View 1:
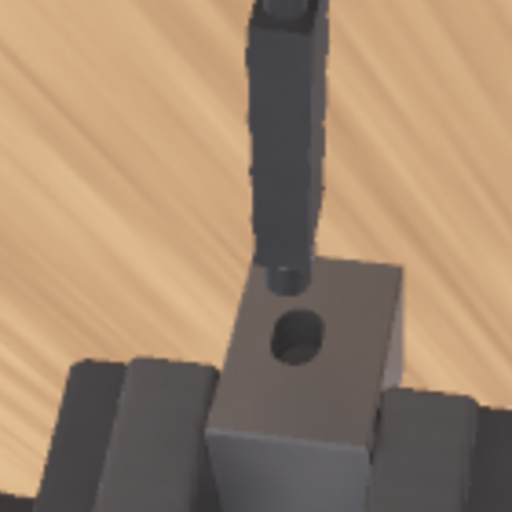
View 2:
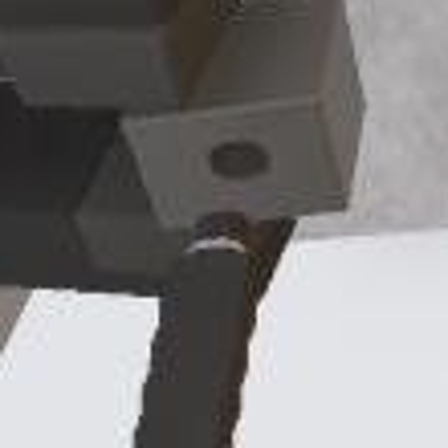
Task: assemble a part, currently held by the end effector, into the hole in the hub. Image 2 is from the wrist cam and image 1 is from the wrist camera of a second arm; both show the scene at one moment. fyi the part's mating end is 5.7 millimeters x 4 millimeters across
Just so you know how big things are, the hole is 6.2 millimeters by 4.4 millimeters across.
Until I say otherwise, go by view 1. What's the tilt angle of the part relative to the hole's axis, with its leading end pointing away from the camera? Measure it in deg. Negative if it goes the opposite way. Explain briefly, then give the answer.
Leading end at [289, 270]
20 mm back along its center line: [289, 83]
If it were straight, that would be at [267, 78]
The difference has a component of 6.6 px closer to the camera
At about 10.24 px/mm, that's 6.6 / 10.24 = 0.6 mm
Its tail end leans asin(0.6 / 20) = 2° that way, so its leading end points farther from the camera
=> +2

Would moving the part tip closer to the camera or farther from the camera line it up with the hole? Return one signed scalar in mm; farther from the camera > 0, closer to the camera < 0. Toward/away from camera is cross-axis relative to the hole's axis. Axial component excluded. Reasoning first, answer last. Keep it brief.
View 1: leading end at [289, 270], hole at [297, 336]
View 2: leading end at [224, 225], hole at [238, 160]
Let g be the gap along the axis, d the offset away from view 1's camera, and s the offset to the right in view 1
s ≈ -0.1 mm
In view 1 it looks 5.4 mm out along the axis: 0.61 g + 0.79 d = 5.4
In view 2 it looks 6.0 mm out along the axis: 0.67 g - 0.48 d + 0.56 s = 6.0
Solving: g = 9.0 mm, d = -0.1 mm
=> +0.1

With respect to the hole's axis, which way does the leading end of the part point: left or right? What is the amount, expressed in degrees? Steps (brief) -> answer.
Leading end at [289, 270]
20 mm back along its center line: [289, 83]
If it were straight, that would be at [267, 78]
The difference has a component of 21.4 px right
At about 14.78 px/mm, that's 21.4 / 14.78 = 1.4 mm
Its tail end leans asin(1.4 / 20) = 4° that way, so its leading end points left
=> Left, 4 degrees
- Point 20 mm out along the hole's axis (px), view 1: [278, 172]
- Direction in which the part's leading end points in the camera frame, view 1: [-0.06, 0.51, 0.86]
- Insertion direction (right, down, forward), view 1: [0.01, 0.53, 0.85]
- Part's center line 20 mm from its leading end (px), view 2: [192, 397]
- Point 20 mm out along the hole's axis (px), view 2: [206, 312]
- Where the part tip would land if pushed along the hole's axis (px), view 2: [238, 160]
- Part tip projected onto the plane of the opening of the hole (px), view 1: [296, 336]

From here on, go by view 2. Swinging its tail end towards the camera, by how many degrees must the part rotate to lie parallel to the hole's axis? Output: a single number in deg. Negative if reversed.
+4

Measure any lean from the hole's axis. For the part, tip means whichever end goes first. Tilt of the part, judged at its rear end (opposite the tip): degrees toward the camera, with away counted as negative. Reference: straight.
-4°
